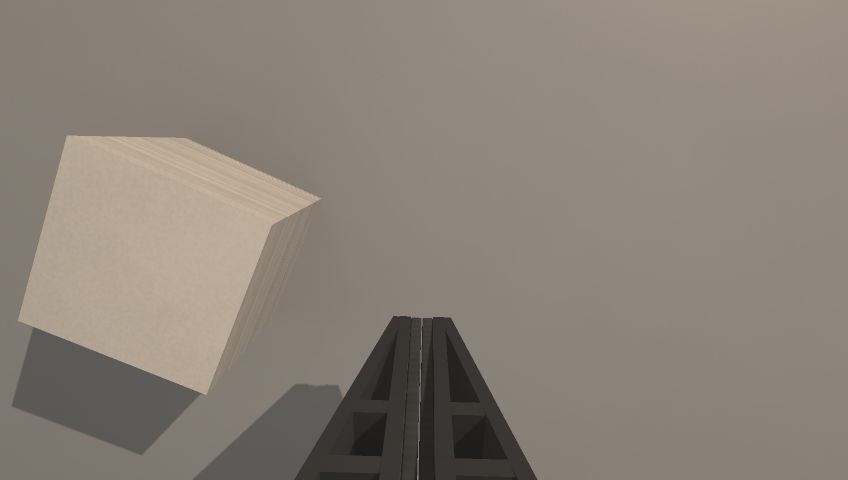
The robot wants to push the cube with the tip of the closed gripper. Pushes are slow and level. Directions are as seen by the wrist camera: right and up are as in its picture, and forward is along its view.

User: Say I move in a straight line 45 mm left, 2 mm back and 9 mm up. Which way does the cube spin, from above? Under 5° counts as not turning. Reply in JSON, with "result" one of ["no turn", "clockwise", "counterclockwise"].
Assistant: {"result": "clockwise"}
